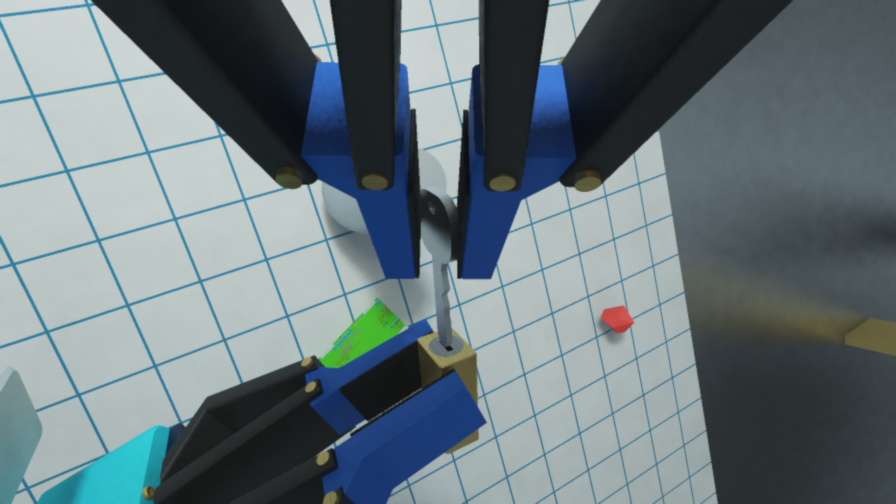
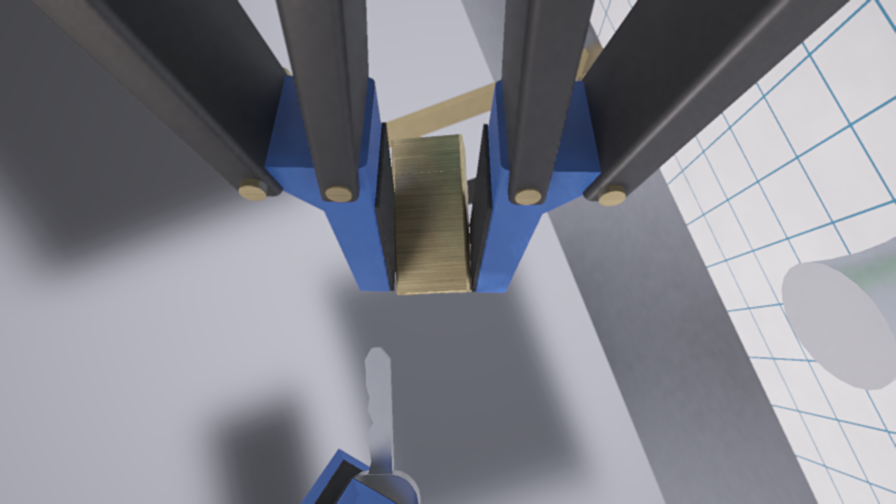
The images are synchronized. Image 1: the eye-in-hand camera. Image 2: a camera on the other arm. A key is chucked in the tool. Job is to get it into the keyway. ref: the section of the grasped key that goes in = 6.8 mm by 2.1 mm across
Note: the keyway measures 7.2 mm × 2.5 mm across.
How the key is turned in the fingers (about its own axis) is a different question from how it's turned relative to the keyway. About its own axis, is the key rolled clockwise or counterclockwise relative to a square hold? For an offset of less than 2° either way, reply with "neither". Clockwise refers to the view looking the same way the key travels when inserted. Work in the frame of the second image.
counterclockwise
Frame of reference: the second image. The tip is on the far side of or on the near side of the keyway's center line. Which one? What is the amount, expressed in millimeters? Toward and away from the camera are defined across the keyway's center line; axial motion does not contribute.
4.6 mm to the near side
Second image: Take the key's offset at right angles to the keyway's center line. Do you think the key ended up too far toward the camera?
Yes
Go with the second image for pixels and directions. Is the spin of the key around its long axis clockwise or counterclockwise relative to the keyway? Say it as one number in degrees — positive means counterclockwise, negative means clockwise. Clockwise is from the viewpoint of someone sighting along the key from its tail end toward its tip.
0
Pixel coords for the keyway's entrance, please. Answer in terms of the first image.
[446, 345]
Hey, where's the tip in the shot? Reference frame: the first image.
[445, 344]
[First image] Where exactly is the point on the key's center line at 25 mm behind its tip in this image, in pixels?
[441, 275]
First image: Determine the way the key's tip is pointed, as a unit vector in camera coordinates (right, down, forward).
[0.05, 0.89, 0.44]
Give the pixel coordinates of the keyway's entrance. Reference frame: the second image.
[436, 293]
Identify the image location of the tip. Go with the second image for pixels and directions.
[376, 347]
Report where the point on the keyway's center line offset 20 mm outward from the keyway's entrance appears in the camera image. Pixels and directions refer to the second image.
[439, 366]
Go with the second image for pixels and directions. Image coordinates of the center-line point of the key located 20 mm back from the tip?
[378, 426]
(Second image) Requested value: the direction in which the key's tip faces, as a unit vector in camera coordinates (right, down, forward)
[-0.05, -0.99, 0.10]
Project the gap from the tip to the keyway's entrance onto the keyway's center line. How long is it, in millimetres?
13.6 mm
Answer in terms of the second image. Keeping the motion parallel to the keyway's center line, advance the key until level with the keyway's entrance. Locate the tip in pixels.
[374, 295]
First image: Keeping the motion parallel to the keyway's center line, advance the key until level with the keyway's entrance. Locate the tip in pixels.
[447, 377]
